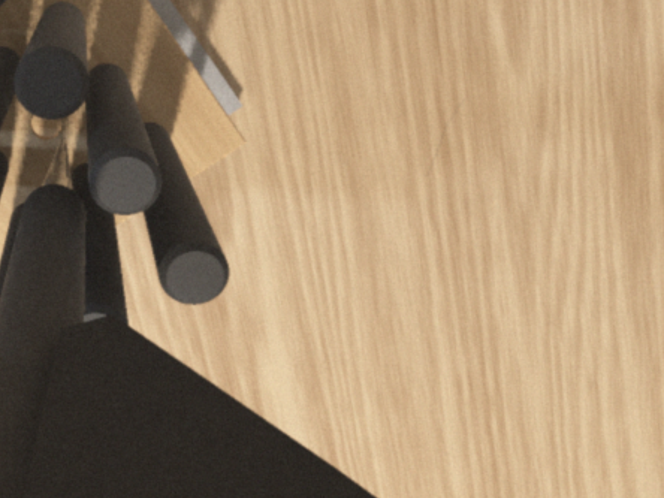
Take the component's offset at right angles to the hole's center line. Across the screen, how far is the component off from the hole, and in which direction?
4 mm to the right

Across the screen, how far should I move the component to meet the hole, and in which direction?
4 mm to the left

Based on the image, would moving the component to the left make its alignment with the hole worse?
No
